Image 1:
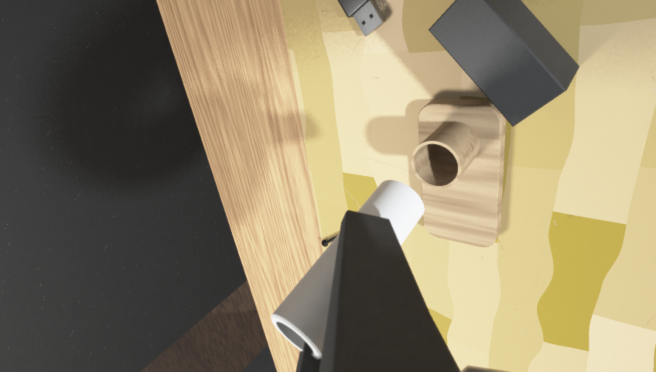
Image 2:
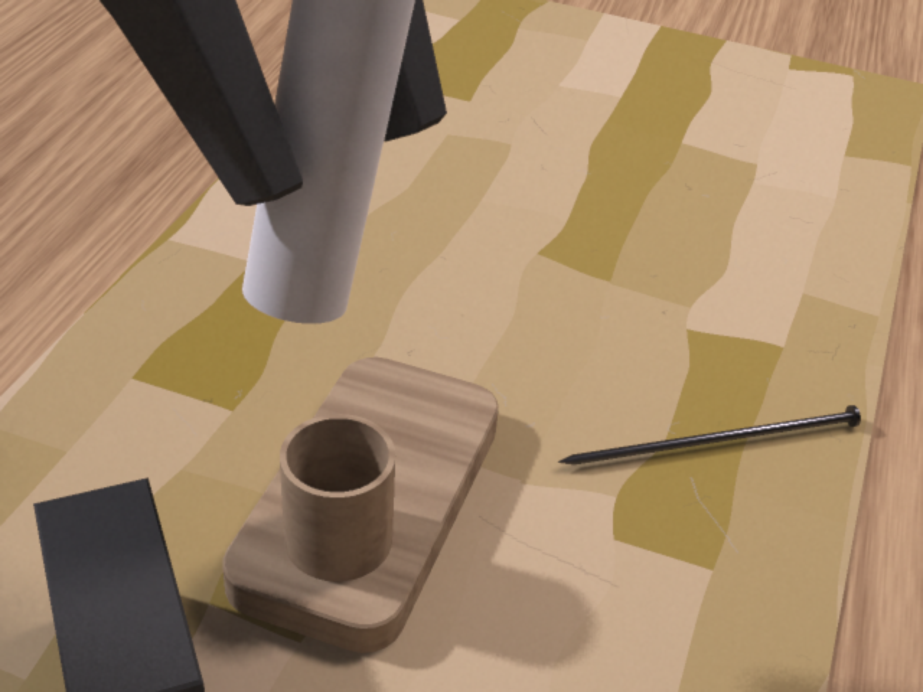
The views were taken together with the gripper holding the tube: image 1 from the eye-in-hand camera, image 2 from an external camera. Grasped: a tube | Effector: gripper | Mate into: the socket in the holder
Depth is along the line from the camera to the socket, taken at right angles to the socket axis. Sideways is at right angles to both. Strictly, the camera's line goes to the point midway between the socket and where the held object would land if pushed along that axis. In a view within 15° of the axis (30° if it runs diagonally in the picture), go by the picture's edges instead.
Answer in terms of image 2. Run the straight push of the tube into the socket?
No. Tilt the tube's rear end 11.4° left and 10.8° closer to the camera, pivoting on its tip. Move the tube 7.1 mm right and 3.9 mm farther from the camera. Then push it straight in.
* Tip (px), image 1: (400,199)
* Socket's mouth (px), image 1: (435,165)
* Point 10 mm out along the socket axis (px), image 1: (426,175)
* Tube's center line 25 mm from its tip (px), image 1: (361,251)
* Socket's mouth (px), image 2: (337,454)
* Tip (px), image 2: (295,296)
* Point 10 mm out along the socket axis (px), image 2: (337,418)
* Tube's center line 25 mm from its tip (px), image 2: (321,162)
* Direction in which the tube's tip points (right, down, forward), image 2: [-0.24, 0.85, 0.47]
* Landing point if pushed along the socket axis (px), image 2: (301,470)
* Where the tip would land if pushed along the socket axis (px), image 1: (445,152)
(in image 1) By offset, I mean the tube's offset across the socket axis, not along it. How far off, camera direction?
8.1 mm too close to the camera.
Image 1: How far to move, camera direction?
8.1 mm away from the camera.
